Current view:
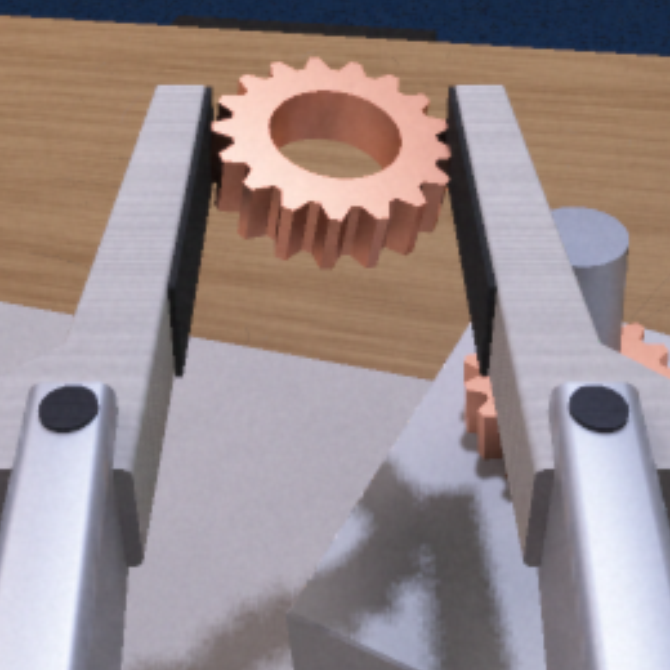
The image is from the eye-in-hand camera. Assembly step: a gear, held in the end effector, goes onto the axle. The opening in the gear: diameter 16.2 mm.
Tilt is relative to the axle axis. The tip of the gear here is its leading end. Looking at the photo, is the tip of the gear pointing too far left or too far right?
It's pointing too far left.
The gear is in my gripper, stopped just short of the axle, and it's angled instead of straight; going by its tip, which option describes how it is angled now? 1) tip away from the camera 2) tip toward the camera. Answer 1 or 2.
1
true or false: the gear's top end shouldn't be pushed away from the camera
false
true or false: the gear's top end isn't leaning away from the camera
true
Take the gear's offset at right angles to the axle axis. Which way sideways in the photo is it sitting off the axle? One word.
left
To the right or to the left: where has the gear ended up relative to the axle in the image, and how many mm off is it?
To the left, 31.5 mm
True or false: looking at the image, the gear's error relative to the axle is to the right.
False
